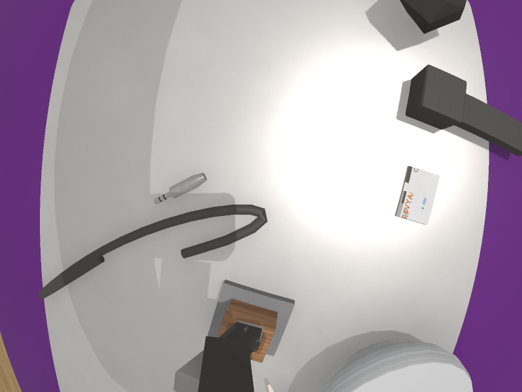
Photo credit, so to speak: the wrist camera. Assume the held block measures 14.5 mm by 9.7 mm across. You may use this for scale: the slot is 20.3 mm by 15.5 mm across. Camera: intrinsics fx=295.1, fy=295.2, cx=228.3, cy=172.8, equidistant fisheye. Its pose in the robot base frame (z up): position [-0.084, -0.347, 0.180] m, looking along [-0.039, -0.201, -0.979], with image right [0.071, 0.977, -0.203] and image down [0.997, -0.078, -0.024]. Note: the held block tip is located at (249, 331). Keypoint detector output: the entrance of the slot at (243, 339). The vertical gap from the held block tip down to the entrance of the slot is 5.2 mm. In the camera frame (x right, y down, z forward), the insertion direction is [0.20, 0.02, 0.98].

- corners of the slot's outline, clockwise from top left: (230, 323), (264, 334), (256, 355), (223, 344)
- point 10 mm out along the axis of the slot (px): (240, 348)
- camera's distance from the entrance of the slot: 17.6 cm
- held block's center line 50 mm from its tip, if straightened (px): (231, 387)
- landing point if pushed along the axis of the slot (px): (250, 326)
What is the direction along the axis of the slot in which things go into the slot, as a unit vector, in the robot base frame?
[0.00, 0.00, -1.00]
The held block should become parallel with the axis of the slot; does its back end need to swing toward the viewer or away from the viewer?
away
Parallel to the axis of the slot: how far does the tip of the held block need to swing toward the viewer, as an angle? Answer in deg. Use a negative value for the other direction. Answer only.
4.6
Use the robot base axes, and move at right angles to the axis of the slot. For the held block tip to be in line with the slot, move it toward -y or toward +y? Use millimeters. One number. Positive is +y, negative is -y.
-5
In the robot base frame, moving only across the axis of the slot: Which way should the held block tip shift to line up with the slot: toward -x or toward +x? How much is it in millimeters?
+x, 9 mm
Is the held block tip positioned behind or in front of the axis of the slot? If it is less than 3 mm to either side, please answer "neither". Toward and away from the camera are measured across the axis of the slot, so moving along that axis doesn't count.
in front
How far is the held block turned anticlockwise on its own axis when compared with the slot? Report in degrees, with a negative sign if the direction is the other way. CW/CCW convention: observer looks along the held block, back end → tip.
7.9
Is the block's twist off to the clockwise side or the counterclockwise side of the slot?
counterclockwise
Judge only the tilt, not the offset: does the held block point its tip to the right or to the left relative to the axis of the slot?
right
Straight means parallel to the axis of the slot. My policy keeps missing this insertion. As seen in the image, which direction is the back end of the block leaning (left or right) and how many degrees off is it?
Left, 11.6 degrees
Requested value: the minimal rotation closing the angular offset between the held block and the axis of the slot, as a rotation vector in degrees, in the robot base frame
[-10, 8, 0]
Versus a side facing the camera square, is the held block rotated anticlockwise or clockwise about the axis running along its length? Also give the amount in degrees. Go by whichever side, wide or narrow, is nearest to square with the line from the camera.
anticlockwise, 28.0°
